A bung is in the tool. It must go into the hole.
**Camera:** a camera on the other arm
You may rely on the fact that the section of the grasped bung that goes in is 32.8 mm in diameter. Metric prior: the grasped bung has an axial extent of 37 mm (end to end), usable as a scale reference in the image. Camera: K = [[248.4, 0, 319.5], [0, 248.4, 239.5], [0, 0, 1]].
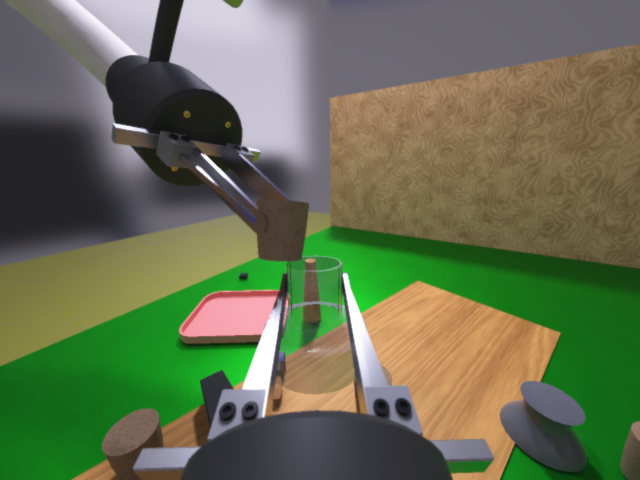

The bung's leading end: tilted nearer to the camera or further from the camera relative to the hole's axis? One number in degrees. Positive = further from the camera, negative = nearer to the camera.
-6

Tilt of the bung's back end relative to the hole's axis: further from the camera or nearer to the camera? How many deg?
6° further

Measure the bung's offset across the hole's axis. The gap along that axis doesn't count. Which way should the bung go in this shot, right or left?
It should go right.

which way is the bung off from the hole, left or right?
left

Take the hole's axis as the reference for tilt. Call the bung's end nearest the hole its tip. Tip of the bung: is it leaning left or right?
Left.

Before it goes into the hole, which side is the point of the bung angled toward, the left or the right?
It's angled toward the left.

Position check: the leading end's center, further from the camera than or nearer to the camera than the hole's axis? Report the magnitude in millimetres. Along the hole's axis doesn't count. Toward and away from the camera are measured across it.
Can't tell exactly from this view: probably between 6.0 mm nearer and 4.0 mm further. I'd look again from closer, or from another side.
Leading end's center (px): (280,257)
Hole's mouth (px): (314,262)
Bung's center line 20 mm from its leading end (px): (281,228)
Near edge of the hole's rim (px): (316,270)
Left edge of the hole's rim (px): (289,263)
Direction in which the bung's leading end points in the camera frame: [-0.06, 0.99, 0.08]
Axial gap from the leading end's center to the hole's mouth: 3.4 mm
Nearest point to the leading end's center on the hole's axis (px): (314,257)
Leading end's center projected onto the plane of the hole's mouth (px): (280,262)
